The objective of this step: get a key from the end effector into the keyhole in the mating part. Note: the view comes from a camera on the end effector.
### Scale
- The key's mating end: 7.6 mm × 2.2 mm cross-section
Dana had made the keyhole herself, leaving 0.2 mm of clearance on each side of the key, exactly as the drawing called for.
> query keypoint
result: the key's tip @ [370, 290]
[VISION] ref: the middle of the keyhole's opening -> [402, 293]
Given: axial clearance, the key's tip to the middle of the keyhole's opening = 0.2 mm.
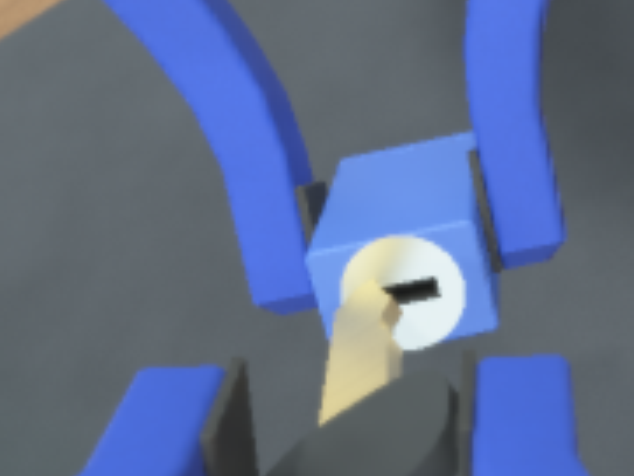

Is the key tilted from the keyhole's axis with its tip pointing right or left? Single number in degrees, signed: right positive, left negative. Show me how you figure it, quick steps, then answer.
Tip at [370, 290]
30 mm back along its center line: [360, 414]
If it were straight, that would be at [341, 417]
The difference has a component of 17.7 px right
At about 11.21 px/mm, that's 17.7 / 11.21 = 1.6 mm
Its back end leans asin(1.6 / 30) = 3° that way, so its tip points left
Answer: -3
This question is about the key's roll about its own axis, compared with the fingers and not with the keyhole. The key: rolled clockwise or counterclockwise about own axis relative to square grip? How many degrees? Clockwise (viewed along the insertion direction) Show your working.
Across its tip, its midline runs from [362, 295] to [379, 284]
Square in the fingers, that would run from [360, 290] to [381, 289]
So it's rolled about 32° counterclockwise
Answer: Counterclockwise, 32 degrees
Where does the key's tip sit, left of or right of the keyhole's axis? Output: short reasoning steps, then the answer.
Tip at [370, 290], keyhole at [402, 293]
Gap along the axis ≈ 0.2 mm
Pushed straight in, it lands at [371, 289]
Its miss has a component of 32.0 px left
Scale that way ≈ 9.19 px/mm
Offset = 32.0 / 9.19 = 3.5 mm
Answer: Left
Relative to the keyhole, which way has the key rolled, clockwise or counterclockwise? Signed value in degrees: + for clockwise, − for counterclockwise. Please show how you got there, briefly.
Across its tip, its midline runs from [362, 295] to [379, 284]
Matched to the keyhole, that would run from [360, 292] to [381, 287]
So it's rolled about 21° counterclockwise
Answer: -21
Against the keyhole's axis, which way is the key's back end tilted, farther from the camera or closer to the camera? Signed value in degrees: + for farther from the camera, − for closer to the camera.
-1
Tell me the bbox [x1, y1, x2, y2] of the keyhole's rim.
[364, 275, 441, 311]
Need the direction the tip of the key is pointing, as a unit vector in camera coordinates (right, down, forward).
[-0.07, -0.37, 0.93]
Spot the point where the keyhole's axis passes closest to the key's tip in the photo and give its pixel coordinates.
[402, 294]
